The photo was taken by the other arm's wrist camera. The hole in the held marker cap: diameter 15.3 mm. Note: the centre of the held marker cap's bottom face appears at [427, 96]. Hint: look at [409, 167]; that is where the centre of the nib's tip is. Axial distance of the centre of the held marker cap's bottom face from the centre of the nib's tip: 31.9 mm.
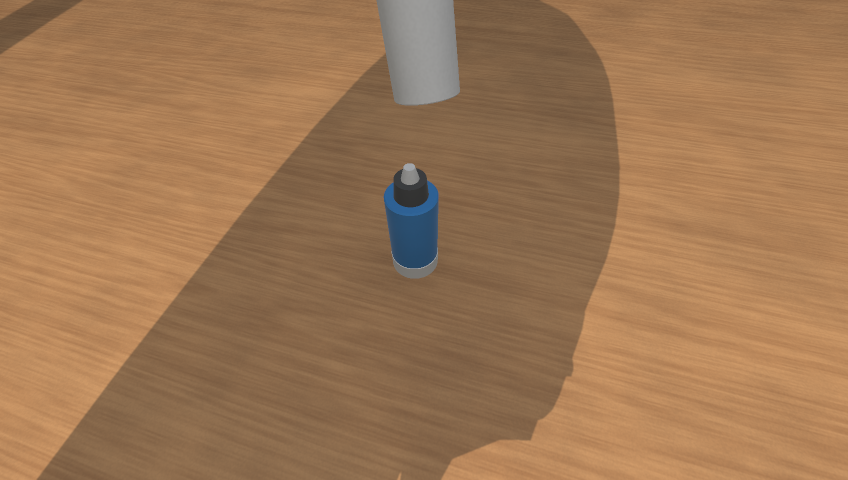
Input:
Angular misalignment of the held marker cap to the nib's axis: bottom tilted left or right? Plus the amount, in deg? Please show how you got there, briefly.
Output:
Bottom at [427, 96]
20 mm back along its center line: [416, 11]
If it were straight, that would be at [426, 15]
The difference has a component of 9.1 px left
At about 4.18 px/mm, that's 9.1 / 4.18 = 2.2 mm
Its back end leans asin(2.2 / 20) = 6° that way, so its bottom points right
=> Right, 6 degrees
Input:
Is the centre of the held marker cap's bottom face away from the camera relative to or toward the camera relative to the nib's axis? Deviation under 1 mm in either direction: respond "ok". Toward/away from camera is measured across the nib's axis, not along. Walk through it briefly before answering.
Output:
Bottom at [427, 96], nib at [409, 167]
Gap along the axis ≈ 31.9 mm
Pushed straight on, it lands at [428, 182]
Its miss has a component of 15.8 px toward the camera
Scale that way ≈ 1.88 px/mm
Offset = 15.8 / 1.88 = 8.4 mm
=> Toward
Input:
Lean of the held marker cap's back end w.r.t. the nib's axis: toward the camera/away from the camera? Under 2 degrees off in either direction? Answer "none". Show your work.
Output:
If it were straight, the held marker cap would be seen about 60° from end-on
It's seen about 78° from end-on
Its back end leans 78 - 60 = 18° away from the camera, so its bottom points toward the camera
=> Away
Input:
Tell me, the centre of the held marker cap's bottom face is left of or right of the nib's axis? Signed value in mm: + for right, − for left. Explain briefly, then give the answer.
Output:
Bottom at [427, 96], nib at [409, 167]
Gap along the axis ≈ 31.9 mm
Pushed straight on, it lands at [428, 182]
Its miss has a component of 18.2 px right
Scale that way ≈ 2.8 px/mm
Offset = 18.2 / 2.8 = 6.5 mm
=> +6.5
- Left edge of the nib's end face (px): [403, 167]
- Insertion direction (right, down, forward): [0.02, 0.62, 0.79]
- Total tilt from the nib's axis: 19 degrees
